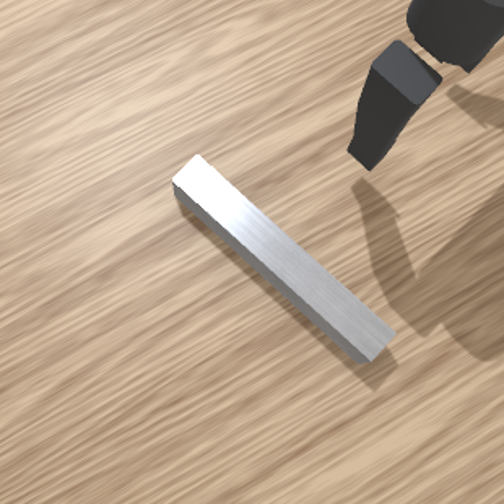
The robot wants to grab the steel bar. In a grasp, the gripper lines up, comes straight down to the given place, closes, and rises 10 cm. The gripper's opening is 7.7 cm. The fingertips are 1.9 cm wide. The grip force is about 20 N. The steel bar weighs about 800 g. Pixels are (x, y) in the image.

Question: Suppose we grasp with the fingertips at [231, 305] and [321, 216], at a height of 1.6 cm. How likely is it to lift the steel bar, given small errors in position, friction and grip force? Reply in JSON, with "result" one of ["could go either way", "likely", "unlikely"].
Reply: {"result": "likely"}
